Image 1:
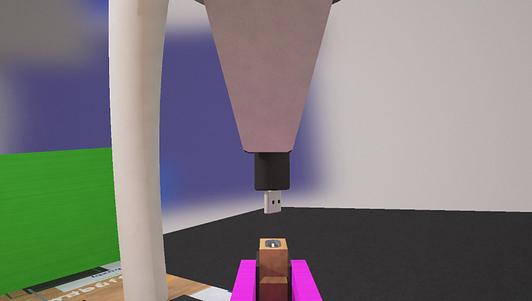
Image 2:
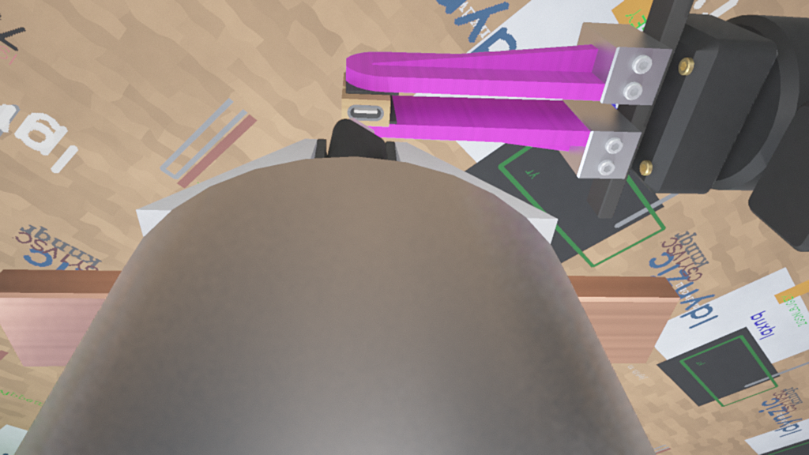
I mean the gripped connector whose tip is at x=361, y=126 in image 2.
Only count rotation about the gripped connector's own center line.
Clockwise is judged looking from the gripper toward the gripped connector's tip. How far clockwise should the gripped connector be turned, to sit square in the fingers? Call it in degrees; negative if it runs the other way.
-30
